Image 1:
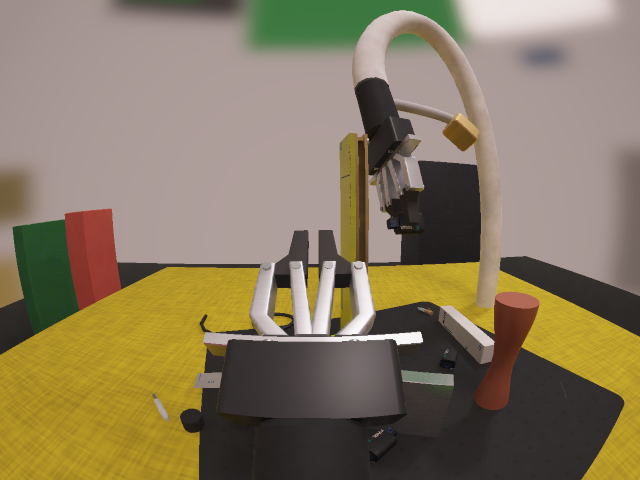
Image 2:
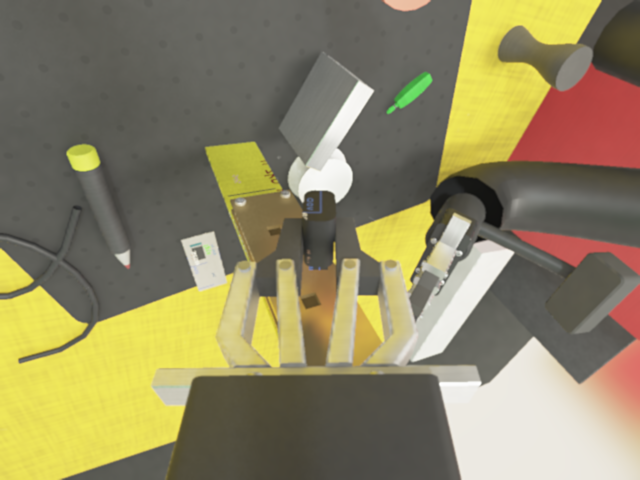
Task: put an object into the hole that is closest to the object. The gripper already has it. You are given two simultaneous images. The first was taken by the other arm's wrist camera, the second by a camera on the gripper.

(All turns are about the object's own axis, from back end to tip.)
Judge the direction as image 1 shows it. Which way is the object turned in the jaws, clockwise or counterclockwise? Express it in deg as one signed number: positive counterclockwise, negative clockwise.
0
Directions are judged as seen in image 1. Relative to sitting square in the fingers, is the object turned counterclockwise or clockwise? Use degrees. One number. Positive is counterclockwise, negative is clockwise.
0
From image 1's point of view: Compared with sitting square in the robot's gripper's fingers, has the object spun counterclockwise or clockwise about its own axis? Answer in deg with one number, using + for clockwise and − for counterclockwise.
0
